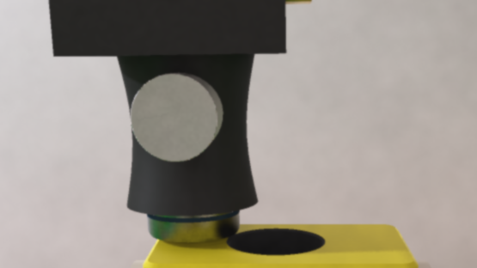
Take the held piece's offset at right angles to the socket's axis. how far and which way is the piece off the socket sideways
17.6 mm left

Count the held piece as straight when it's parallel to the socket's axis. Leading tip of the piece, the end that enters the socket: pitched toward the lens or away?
Toward the lens

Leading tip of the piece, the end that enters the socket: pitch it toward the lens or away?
Away

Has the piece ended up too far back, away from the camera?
Yes
